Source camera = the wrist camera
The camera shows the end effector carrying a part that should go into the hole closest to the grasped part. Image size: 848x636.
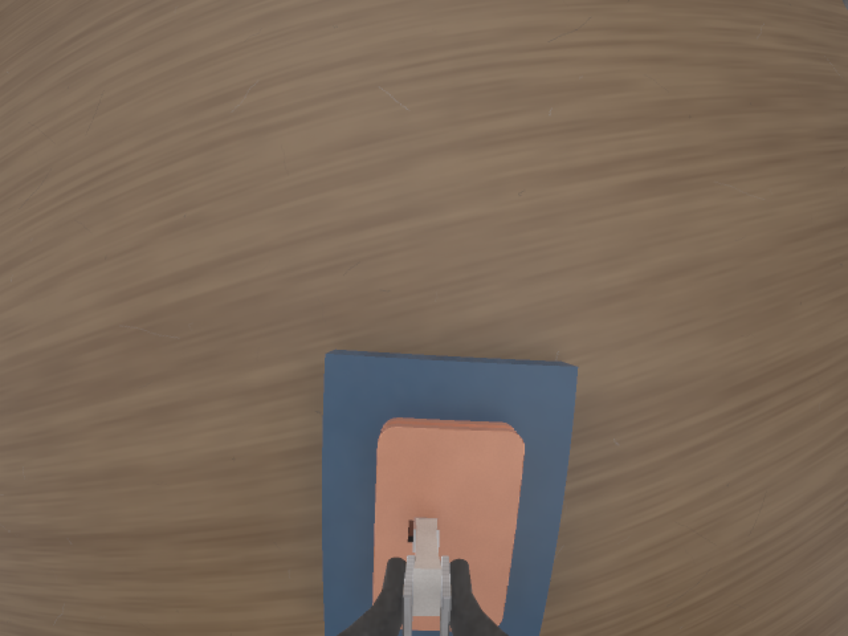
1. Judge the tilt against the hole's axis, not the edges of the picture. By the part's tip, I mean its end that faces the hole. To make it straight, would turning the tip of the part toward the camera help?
Yes

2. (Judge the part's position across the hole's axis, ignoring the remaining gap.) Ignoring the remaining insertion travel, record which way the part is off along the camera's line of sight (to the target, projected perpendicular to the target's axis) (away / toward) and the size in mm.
Toward, 2.9 mm

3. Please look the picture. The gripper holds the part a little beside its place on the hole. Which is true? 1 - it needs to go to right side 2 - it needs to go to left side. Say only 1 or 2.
2
